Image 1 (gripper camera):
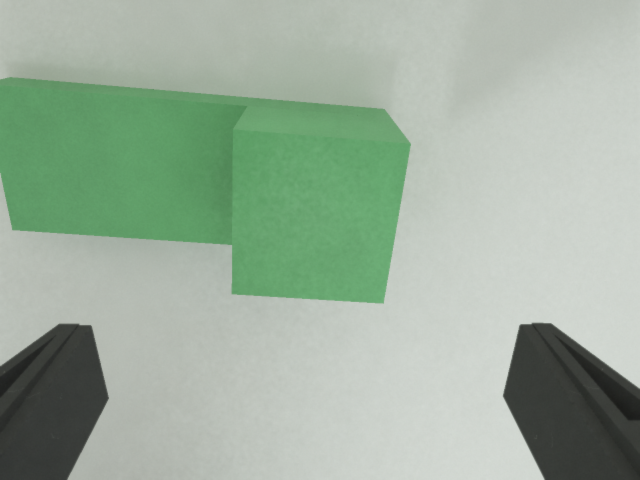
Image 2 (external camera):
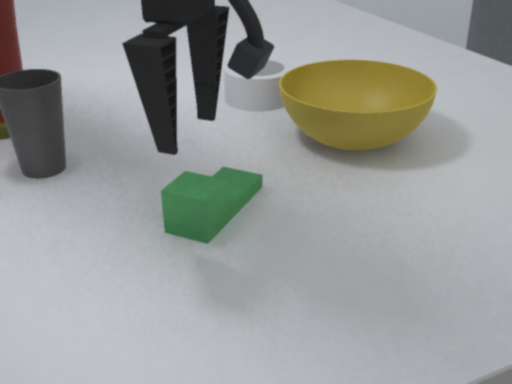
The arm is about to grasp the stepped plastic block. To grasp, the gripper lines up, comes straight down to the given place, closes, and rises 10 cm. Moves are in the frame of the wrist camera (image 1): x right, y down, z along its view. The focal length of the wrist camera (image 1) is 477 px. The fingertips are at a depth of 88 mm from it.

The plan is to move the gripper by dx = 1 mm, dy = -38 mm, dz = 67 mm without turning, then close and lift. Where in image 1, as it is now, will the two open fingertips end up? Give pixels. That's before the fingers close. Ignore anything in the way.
[199, 191] and [429, 192]

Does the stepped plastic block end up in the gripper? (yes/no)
yes
